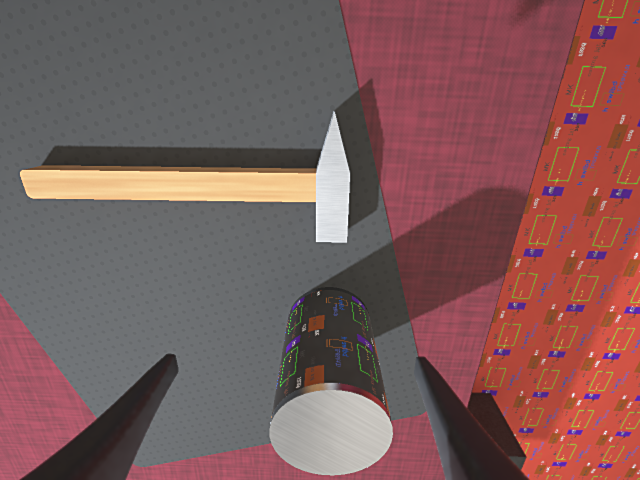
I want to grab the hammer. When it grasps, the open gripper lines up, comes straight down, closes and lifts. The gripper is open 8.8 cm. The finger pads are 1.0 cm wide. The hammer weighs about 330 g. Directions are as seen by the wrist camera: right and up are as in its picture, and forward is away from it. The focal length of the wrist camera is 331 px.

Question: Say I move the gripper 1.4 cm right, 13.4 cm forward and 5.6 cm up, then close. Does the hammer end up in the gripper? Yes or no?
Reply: Yes

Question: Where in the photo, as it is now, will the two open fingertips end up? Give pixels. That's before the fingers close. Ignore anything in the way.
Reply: (270, 226) and (383, 227)

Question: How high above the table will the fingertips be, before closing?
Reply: 0.7 cm
